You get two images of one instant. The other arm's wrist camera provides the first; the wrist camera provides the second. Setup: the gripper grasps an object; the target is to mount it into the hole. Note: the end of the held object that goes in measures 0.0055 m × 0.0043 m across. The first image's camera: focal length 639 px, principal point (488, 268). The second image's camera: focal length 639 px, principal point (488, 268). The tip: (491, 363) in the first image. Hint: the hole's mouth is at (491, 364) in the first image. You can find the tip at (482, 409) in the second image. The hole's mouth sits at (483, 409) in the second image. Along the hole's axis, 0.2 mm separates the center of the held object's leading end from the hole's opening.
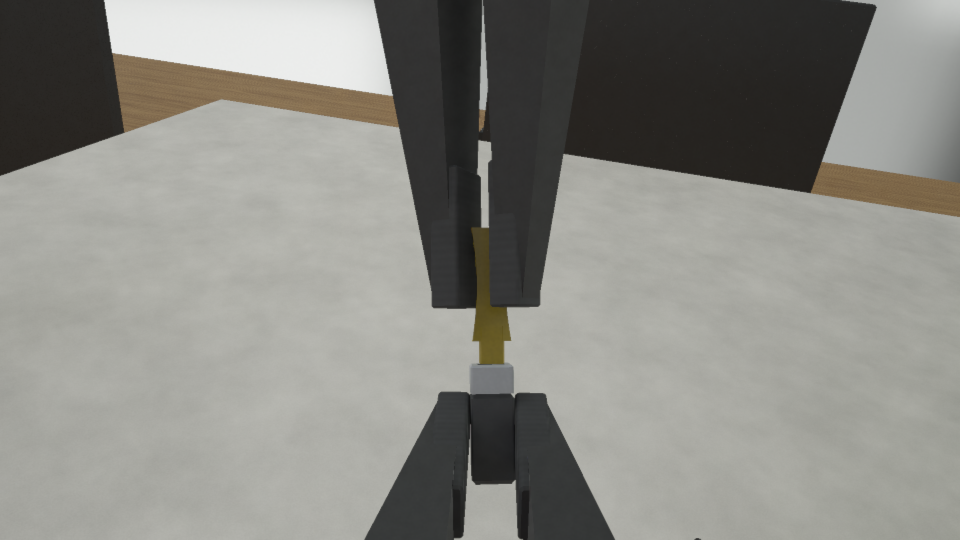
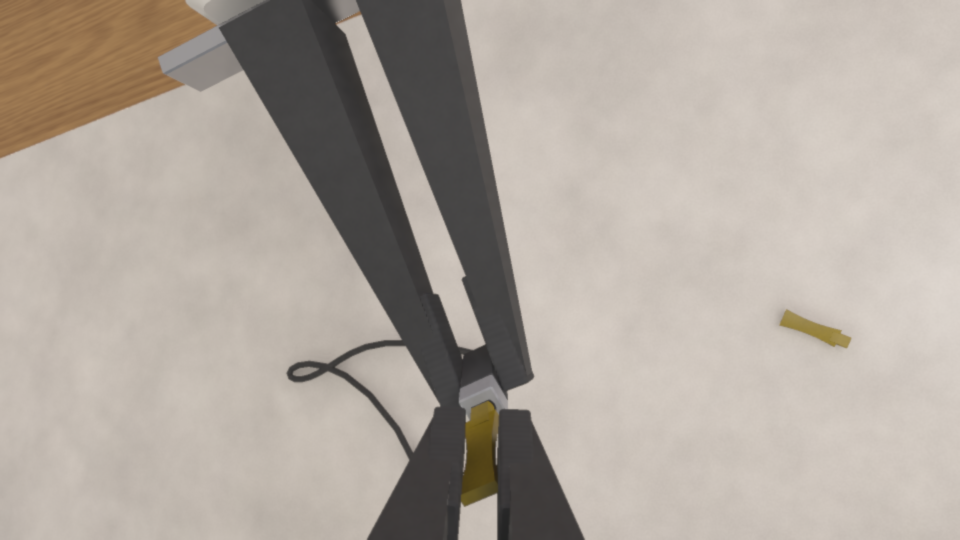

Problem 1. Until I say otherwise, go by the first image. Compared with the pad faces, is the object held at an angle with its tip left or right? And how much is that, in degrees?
0.0°

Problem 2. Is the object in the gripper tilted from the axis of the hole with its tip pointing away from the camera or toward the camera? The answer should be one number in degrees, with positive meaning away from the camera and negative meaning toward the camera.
0.0

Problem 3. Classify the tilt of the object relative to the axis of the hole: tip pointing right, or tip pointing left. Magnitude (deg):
0.2° left

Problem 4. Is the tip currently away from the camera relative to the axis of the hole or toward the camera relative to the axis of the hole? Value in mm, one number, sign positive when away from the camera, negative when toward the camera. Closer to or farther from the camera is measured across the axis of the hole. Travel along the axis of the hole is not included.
0

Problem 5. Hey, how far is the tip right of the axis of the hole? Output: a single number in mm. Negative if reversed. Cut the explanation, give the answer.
0
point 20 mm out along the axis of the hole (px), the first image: (489, 270)
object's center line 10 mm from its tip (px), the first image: (491, 316)
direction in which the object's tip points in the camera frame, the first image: [0.01, 1.00, -0.09]
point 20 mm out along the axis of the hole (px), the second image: (482, 463)
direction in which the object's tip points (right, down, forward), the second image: [0.01, -0.35, 0.94]
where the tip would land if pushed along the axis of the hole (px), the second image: (482, 409)
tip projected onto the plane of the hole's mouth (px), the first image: (491, 364)
